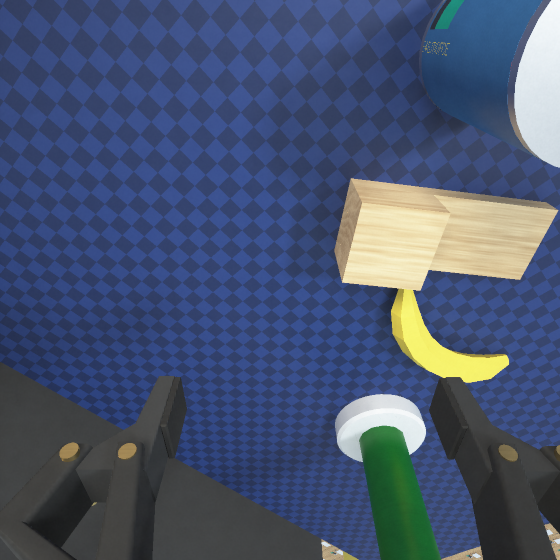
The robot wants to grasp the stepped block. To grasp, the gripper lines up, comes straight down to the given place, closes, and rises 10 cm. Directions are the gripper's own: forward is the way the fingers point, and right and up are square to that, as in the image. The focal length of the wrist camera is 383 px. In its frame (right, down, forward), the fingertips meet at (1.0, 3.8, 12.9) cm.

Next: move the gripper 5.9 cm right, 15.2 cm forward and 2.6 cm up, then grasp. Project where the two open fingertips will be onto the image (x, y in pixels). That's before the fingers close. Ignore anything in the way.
(323, 175) and (455, 176)

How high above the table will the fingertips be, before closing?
1.8 cm

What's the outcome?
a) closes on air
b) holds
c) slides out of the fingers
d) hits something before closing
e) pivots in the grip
c

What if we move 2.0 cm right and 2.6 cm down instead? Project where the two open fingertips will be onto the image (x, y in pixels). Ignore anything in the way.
(245, 440) and (470, 441)

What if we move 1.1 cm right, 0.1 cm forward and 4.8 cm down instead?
(228, 471) and (434, 472)
